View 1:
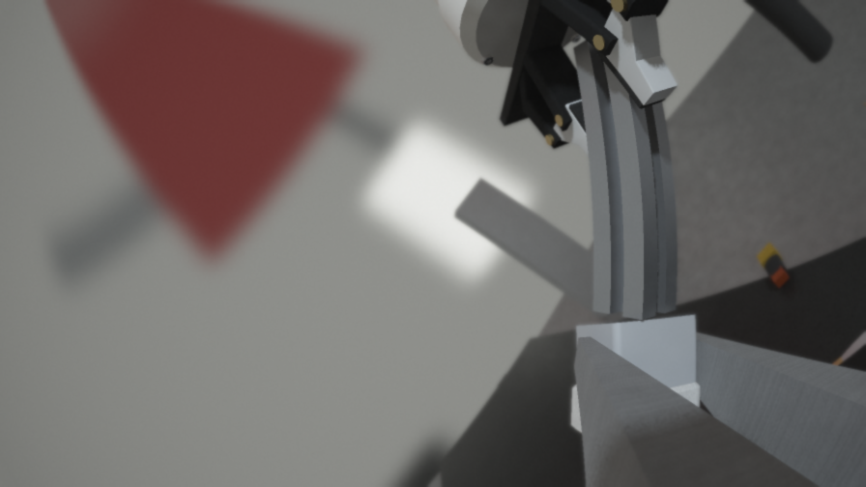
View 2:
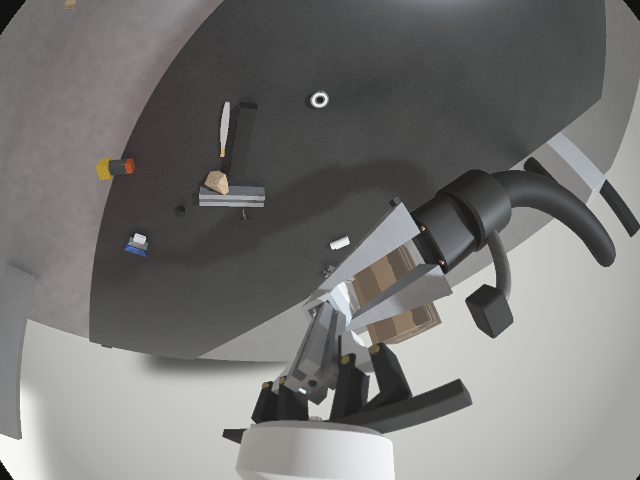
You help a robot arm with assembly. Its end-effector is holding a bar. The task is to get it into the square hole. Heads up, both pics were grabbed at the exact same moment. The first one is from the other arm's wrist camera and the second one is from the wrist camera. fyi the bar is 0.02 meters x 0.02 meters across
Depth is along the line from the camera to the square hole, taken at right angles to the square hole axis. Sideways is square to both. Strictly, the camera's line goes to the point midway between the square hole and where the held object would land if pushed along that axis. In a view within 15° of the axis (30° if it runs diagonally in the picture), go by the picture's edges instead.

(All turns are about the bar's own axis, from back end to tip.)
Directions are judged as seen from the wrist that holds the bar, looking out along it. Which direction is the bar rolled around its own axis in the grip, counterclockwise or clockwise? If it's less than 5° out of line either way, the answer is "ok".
Counterclockwise

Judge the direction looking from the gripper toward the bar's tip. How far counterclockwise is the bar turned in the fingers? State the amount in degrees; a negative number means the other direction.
22
